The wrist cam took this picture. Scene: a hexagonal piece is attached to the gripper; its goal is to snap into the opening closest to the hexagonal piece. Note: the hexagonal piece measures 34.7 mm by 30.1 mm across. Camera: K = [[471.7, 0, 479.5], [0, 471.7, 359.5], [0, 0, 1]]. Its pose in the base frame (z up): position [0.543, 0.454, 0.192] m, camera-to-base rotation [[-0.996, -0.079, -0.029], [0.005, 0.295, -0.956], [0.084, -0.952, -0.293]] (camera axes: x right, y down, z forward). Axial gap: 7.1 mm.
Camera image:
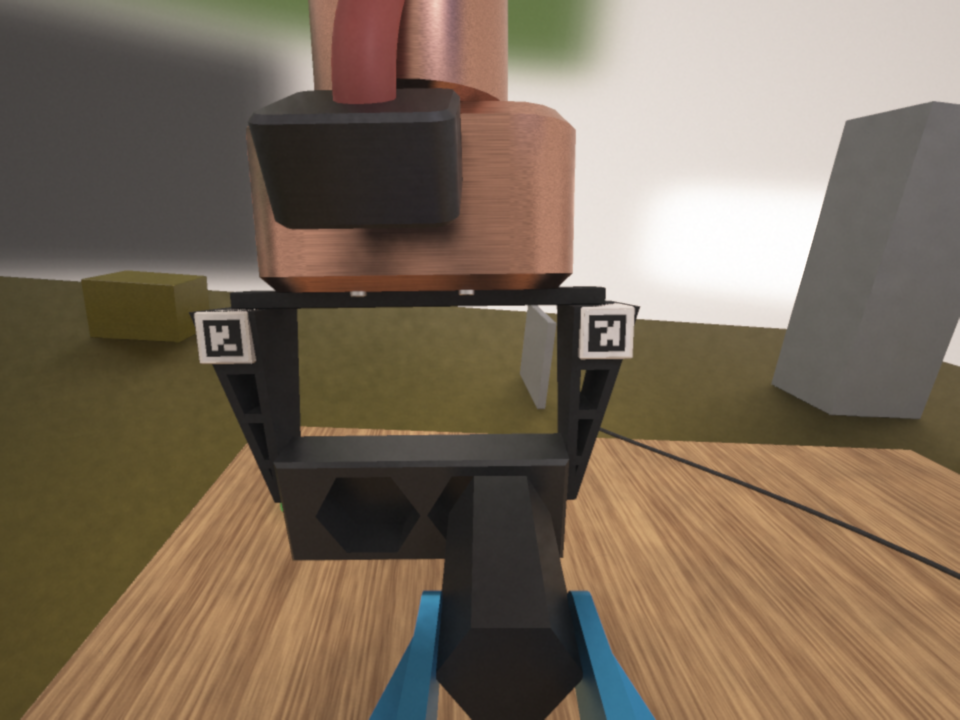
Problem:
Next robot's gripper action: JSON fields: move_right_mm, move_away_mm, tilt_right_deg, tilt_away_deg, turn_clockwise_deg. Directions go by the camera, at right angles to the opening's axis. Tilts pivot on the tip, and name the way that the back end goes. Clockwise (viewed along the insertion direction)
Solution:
{"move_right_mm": -6.9, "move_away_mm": 6.1, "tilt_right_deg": 0, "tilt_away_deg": 0, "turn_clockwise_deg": -1}
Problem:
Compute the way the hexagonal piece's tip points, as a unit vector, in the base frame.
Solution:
[0.00, -1.00, 0.06]
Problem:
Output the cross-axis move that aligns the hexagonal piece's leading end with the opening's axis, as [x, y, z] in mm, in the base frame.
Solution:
[6.2, -0.4, -6.9]
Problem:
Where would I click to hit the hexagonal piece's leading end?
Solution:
(499, 513)
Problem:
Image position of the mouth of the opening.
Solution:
(479, 514)
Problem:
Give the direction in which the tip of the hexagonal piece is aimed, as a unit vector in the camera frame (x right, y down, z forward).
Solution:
[0.00, -0.35, 0.94]
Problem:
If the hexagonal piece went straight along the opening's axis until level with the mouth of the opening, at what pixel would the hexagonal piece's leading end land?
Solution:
(498, 500)
